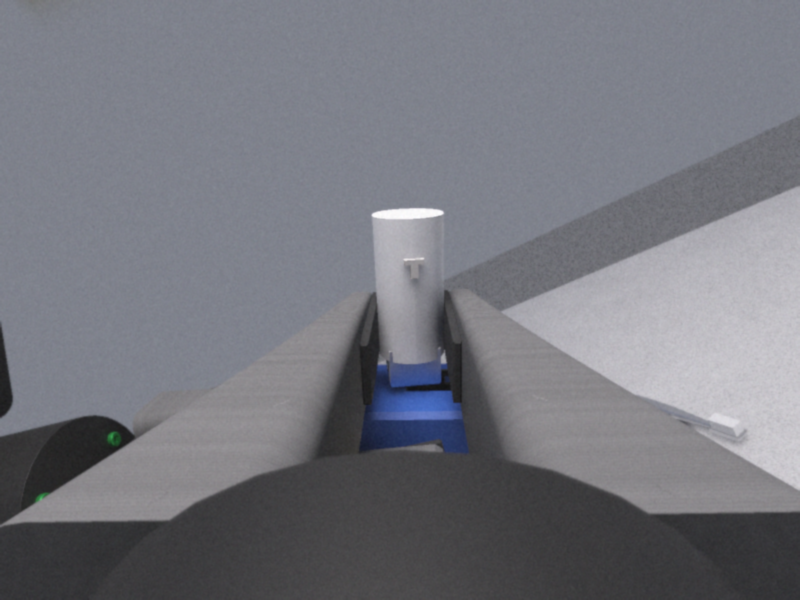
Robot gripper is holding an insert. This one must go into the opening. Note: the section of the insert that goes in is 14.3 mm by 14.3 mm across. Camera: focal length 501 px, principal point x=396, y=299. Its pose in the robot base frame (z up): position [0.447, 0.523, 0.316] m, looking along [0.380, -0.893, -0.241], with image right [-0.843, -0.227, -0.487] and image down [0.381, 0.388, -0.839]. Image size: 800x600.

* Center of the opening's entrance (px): x=433, y=379
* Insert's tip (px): x=412, y=375
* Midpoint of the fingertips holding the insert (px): x=411, y=314
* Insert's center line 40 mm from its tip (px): x=408, y=241
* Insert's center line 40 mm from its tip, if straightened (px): x=408, y=240
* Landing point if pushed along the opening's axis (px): x=412, y=383
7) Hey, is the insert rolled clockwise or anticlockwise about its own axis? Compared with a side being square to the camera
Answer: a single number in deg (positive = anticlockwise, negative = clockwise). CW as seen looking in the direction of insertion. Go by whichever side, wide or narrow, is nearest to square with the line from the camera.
7
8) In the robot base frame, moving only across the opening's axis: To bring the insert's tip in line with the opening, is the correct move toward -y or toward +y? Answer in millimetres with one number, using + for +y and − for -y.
-3
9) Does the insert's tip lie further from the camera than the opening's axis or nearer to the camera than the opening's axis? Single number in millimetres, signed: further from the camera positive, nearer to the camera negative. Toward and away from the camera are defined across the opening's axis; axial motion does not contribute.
-2
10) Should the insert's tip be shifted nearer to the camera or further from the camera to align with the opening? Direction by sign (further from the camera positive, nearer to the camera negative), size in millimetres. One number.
2
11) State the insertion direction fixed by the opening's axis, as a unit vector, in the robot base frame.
[0.44, 0.13, -0.89]
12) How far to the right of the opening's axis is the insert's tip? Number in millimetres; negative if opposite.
-6
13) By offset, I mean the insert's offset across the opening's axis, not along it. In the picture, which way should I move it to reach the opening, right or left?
right
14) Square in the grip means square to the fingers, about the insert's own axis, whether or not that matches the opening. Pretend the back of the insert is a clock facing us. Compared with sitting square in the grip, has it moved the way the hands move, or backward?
It has moved backward, 8°.
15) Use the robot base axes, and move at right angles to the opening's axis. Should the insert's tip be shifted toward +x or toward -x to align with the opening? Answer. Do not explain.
-x
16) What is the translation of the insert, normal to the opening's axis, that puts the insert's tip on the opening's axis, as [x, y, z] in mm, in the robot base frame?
[-4.7, -3.4, -2.8]
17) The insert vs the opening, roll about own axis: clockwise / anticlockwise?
Anticlockwise
